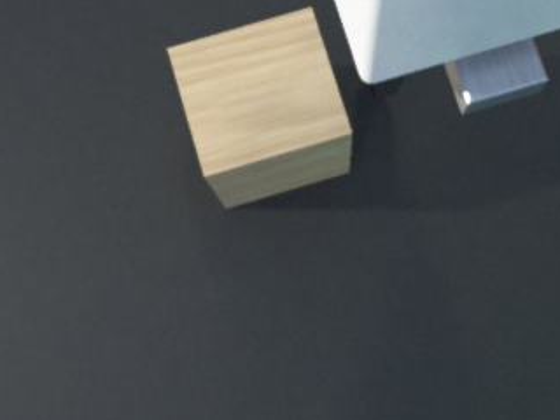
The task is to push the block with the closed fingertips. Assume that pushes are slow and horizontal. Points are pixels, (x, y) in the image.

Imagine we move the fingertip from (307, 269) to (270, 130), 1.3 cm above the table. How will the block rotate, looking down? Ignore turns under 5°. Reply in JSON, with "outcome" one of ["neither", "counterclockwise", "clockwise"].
{"outcome": "neither"}
